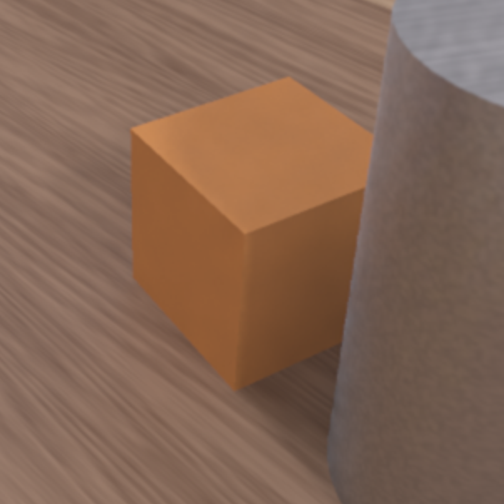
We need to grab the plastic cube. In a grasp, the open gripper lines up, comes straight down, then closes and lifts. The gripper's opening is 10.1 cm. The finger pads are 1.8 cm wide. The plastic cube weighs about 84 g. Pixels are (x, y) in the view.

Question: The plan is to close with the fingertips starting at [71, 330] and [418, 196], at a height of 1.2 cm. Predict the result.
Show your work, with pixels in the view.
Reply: Way in: clear.
The fingers overlap it by 3.4 cm from their tips.
Width at the pads: 4.5 cm
Once gripped, the pads press on it head-on.
Weight: about 84 g
Center of mass: [262, 226], 0.2 cm horizontally from the middle of where it's gripped
The pads can hold that.
Answer: It's held firmly, and lifts cleanly.
